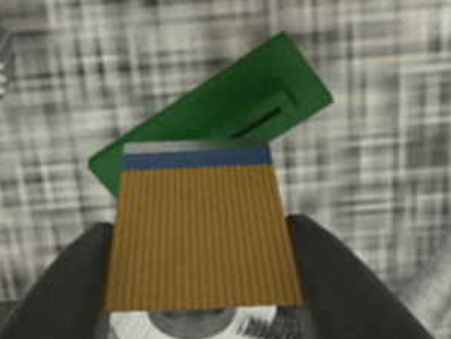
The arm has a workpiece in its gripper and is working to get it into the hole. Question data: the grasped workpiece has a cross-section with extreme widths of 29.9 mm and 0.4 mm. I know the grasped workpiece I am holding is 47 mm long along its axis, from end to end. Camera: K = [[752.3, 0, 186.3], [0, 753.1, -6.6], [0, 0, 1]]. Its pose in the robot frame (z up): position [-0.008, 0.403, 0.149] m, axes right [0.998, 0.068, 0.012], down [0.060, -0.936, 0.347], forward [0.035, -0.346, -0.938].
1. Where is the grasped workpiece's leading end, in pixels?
(196, 141)
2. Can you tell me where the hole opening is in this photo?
(219, 148)
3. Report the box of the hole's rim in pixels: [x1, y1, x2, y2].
[159, 107, 282, 187]
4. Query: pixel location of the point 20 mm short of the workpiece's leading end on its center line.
(198, 199)
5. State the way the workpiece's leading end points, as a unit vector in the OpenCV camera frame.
[-0.01, -0.35, 0.94]
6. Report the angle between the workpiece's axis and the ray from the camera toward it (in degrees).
31.4
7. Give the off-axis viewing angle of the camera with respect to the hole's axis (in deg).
32.0
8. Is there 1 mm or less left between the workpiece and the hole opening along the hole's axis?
Yes
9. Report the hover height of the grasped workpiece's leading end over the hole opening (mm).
0.7
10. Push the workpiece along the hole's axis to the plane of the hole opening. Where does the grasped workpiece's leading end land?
(196, 139)
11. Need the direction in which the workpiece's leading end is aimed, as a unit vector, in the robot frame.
[0.00, 0.00, -1.00]
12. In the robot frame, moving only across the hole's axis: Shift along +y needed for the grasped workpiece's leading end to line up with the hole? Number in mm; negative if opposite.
-1.8
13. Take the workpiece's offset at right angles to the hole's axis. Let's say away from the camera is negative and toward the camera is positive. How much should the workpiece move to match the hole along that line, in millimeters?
-2.5 mm
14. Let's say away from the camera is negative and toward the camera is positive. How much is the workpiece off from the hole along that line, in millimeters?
+2.5 mm
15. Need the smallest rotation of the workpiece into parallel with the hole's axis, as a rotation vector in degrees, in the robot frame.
[0, 0, 0]
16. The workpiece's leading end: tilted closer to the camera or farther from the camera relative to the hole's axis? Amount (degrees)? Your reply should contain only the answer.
0.0°
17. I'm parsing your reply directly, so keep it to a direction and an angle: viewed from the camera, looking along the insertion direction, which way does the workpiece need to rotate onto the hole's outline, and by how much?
counterclockwise 33.6°
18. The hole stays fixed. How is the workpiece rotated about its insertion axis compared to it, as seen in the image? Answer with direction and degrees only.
clockwise 33.6 degrees
